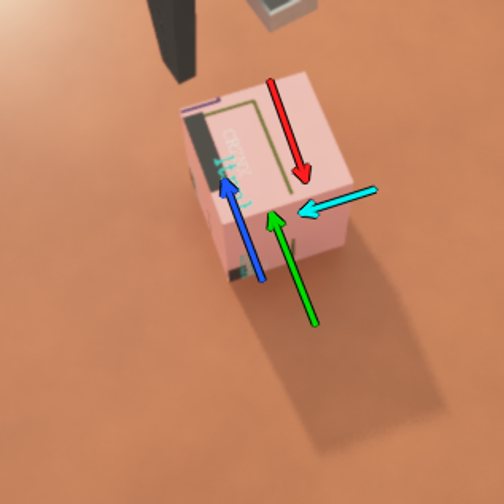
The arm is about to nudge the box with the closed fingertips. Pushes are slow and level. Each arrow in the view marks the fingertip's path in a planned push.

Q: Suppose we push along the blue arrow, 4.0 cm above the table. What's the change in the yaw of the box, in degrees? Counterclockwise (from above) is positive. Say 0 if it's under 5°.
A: -37
